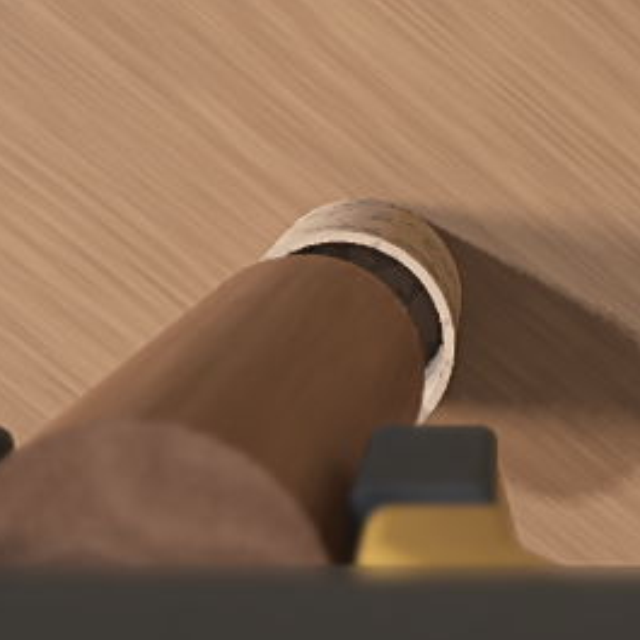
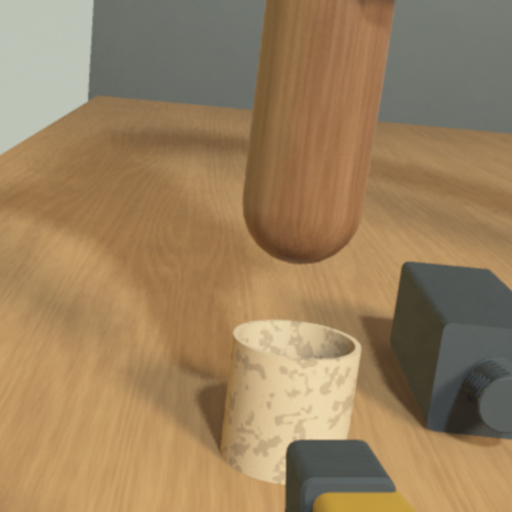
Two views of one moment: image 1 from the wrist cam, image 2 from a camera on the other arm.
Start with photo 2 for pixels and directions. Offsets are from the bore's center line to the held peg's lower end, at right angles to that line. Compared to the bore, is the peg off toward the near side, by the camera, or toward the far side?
Toward the near side, 3 mm.
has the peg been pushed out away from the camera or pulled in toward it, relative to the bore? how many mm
pulled in toward the camera, 3 mm
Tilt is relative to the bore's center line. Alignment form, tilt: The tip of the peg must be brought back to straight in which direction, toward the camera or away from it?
The tip must be brought back 2° toward the camera.
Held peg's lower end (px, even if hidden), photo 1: (321, 349)
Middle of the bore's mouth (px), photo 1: (339, 344)
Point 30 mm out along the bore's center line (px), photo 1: (310, 406)
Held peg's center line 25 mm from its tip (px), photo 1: (284, 403)
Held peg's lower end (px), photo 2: (294, 261)
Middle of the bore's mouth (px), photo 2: (297, 339)
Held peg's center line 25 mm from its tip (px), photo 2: (309, 153)
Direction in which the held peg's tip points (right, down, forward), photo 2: [-0.09, 0.94, 0.33]
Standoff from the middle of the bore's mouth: 20 mm
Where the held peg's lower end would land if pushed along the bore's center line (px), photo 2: (284, 341)
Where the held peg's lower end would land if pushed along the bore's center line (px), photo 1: (339, 314)
